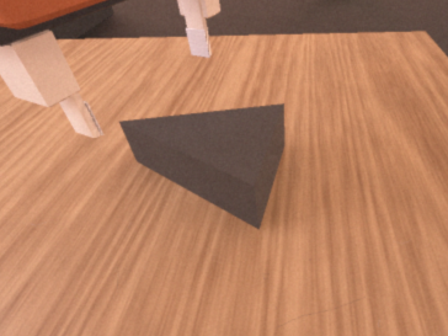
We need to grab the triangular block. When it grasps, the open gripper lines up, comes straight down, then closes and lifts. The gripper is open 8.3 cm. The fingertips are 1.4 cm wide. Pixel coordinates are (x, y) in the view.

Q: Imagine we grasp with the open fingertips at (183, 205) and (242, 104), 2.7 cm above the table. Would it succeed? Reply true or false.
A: true
